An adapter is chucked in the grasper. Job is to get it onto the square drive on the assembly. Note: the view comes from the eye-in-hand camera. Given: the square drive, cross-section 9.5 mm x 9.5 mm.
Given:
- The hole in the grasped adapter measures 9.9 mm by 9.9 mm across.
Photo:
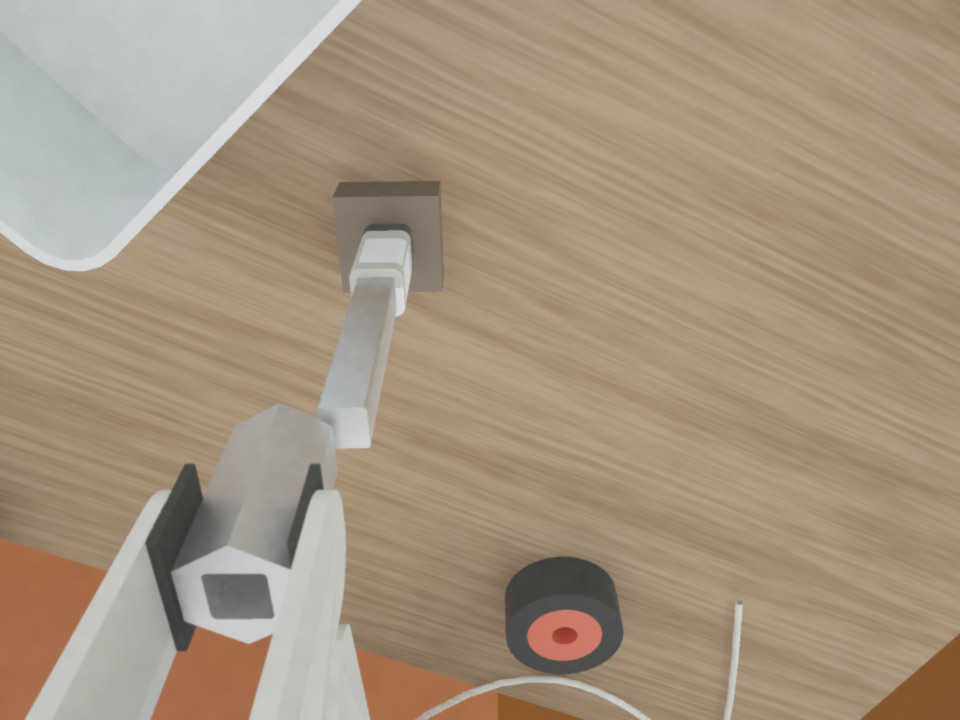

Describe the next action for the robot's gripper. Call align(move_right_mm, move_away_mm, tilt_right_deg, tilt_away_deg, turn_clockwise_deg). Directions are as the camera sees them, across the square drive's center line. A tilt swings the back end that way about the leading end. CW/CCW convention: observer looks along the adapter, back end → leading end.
align(9.2, -6.9, 0, 0, -1)

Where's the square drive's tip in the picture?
(343,428)

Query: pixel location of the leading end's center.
(287,447)

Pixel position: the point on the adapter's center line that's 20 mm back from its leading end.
(263,519)

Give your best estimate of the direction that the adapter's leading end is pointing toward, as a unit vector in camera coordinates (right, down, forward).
[-0.01, -0.52, 0.86]

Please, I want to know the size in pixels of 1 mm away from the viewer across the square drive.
4.2

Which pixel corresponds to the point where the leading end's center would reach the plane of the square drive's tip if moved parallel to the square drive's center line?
(288,443)

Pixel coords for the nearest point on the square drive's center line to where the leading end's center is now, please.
(342,433)
